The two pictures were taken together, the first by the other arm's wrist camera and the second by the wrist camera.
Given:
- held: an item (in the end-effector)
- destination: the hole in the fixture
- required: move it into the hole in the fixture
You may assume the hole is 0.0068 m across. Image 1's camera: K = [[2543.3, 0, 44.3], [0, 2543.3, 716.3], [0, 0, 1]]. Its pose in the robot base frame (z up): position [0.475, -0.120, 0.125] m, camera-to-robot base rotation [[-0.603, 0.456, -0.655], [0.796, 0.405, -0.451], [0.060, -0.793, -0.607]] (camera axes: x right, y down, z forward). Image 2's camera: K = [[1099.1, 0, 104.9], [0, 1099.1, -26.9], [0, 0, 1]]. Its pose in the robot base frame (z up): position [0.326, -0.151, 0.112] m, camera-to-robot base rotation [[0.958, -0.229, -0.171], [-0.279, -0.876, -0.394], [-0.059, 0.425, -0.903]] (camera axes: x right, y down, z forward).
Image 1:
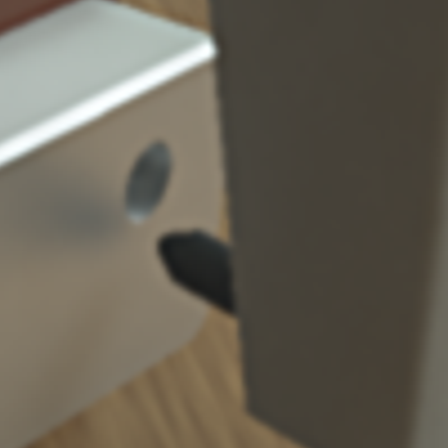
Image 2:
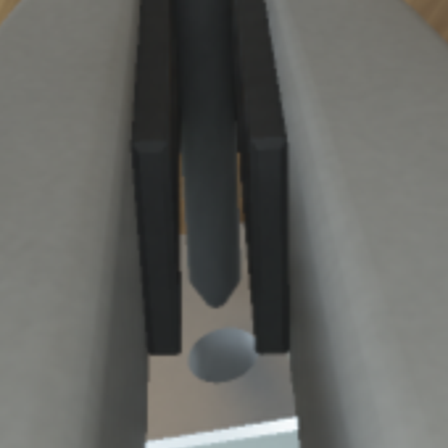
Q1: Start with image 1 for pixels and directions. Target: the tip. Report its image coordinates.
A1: (164,243)
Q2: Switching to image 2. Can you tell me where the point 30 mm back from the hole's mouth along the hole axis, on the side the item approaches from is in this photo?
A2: (138,90)
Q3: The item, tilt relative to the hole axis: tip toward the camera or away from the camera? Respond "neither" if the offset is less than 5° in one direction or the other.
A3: neither
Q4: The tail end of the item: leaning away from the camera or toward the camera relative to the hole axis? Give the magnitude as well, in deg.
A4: toward, 2.1°
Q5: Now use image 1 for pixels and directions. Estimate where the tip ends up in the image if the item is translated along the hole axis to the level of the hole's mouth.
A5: (143,235)
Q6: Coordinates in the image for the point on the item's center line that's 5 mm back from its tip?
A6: (206,267)
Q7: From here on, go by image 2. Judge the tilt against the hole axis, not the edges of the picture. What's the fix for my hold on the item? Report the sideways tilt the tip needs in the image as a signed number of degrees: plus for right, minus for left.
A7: 11.6°
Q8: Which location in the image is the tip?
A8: (215,300)
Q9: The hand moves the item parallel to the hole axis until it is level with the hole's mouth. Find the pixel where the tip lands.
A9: (221,317)
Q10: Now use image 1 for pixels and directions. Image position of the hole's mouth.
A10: (148,181)
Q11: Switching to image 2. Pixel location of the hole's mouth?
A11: (223,354)
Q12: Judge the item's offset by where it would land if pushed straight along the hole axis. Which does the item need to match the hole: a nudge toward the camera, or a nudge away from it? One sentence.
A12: It needs a nudge toward the camera.
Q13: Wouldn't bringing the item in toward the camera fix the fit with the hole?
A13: Yes
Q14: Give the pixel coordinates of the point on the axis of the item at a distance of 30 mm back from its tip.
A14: (203,29)
